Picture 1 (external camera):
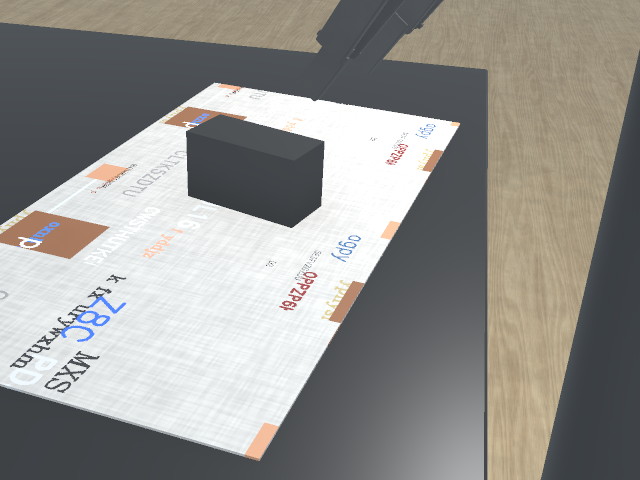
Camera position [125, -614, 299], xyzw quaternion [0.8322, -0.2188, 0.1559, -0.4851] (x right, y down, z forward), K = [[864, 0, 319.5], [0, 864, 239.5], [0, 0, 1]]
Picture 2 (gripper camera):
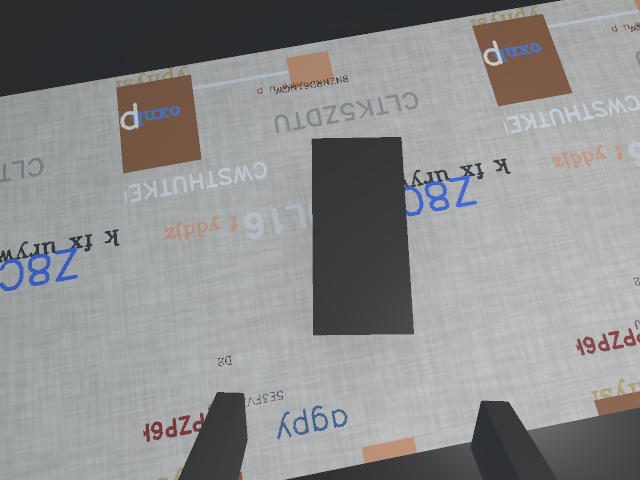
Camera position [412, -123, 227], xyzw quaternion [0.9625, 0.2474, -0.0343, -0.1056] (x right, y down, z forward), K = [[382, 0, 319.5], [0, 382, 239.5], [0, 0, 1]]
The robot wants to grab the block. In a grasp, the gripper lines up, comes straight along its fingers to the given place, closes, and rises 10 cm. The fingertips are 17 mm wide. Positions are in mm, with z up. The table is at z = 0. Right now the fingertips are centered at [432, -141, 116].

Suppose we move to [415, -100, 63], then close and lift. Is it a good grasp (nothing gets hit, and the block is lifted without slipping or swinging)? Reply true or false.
false

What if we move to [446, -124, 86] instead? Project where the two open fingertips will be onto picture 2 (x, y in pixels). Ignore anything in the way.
[321, 374] and [499, 380]

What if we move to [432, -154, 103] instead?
[231, 449] and [440, 456]

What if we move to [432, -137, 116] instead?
[253, 403] and [481, 411]

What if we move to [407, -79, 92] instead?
[288, 211] and [456, 215]

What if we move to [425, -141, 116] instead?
[224, 404] and [451, 411]
